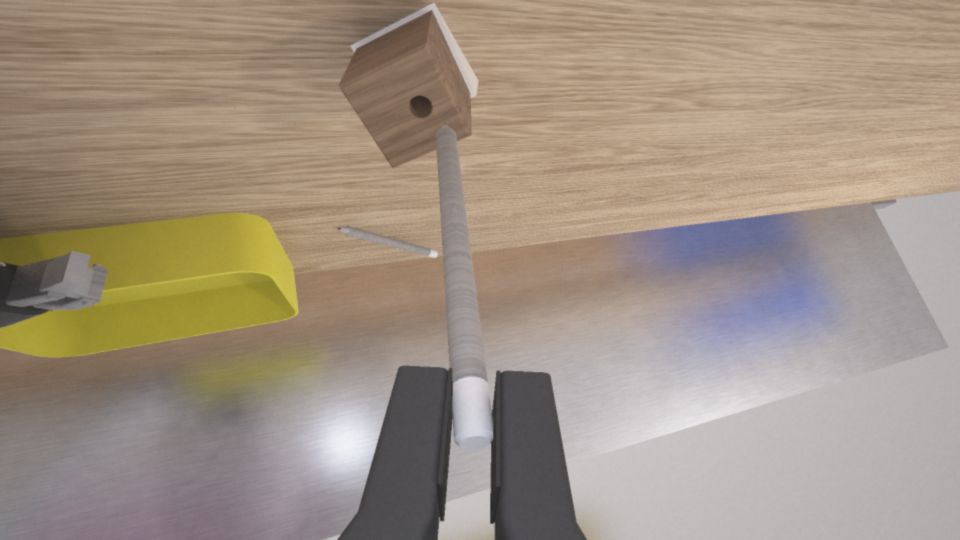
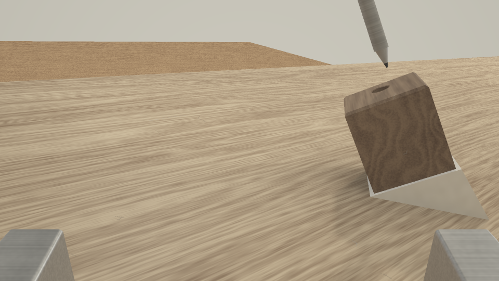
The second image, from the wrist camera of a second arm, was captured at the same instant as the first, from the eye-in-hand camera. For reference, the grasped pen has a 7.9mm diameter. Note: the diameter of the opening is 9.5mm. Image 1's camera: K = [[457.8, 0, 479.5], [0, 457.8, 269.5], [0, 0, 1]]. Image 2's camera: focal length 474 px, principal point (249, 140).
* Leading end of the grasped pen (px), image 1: (444, 124)
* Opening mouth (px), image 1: (420, 107)
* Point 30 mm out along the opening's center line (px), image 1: (414, 143)
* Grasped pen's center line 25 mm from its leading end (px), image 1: (447, 156)
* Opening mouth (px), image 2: (380, 89)
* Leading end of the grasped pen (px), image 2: (387, 67)
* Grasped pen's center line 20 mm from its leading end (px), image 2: (375, 31)
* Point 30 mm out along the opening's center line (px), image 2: (361, 35)
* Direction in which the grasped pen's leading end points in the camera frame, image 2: [0.35, 0.92, 0.16]
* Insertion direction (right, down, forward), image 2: [0.39, 0.90, 0.22]
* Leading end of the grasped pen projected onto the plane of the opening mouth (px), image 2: (392, 81)
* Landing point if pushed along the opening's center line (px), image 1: (445, 115)
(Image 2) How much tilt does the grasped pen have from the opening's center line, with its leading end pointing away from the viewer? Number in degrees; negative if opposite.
-3.8
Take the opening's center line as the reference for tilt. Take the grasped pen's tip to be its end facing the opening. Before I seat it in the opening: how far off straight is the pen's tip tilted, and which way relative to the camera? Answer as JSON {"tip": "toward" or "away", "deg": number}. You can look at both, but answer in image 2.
{"tip": "toward", "deg": 3.8}
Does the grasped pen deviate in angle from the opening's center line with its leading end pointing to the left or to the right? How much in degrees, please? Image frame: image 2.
1.6° left
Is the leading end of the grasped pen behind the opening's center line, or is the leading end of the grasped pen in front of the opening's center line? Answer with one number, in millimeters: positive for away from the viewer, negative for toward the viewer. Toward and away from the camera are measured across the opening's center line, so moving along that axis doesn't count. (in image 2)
7.9
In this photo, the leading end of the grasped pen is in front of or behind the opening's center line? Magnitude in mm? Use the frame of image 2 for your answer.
7.9 mm behind
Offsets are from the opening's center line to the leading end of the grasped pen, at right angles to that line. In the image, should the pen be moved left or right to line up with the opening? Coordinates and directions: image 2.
Left
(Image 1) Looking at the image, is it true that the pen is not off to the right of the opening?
No
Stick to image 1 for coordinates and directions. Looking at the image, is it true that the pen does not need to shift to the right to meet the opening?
Yes
